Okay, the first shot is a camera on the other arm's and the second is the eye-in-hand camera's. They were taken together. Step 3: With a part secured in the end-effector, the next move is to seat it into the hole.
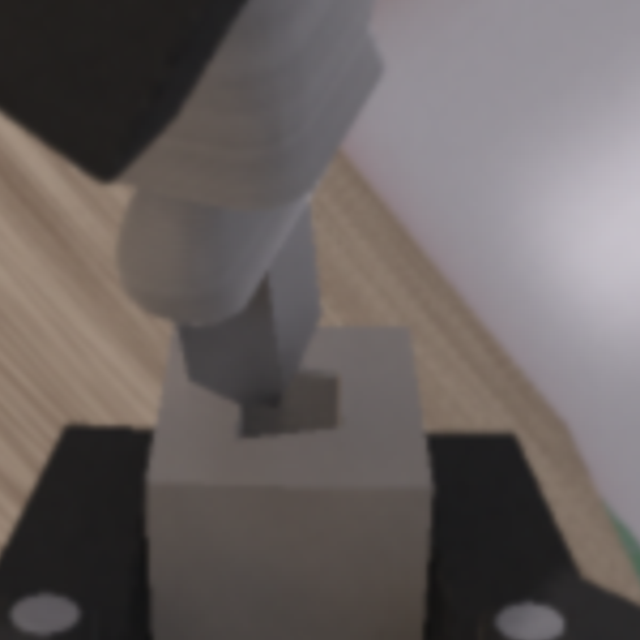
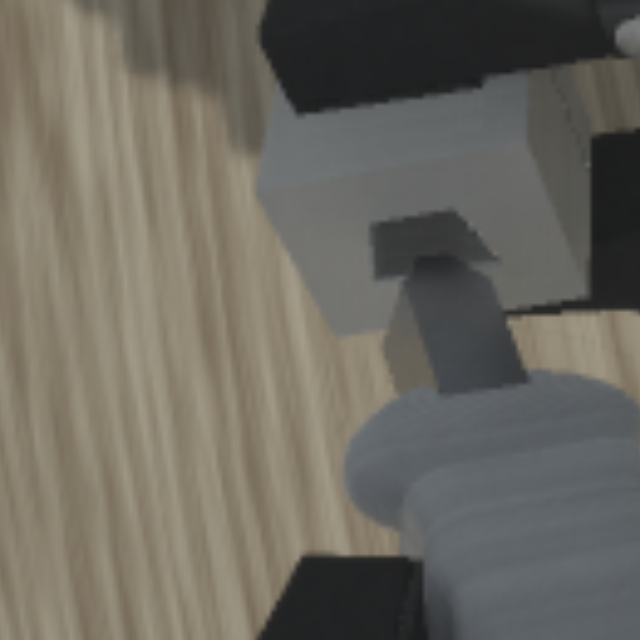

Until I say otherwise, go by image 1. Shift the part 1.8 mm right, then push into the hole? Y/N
No. Tilt the part's tail end 6° right and 18° away from the camera, pivoting on its tip. Turn it 23° counterclockwise, as seen from its tail end. Then make that move, and push it straight in.
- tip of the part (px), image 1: (268, 388)
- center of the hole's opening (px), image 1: (290, 398)
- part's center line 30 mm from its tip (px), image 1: (224, 84)
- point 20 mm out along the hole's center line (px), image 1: (294, 166)
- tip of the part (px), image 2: (429, 266)
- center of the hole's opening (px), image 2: (424, 246)
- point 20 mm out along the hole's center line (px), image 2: (407, 421)
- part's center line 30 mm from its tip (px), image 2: (525, 531)
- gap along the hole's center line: 0.9 mm
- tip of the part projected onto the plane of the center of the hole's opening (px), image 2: (430, 259)
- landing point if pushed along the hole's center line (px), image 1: (268, 397)

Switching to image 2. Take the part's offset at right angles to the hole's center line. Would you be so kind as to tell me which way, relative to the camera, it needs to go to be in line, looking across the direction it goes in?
Toward the camera
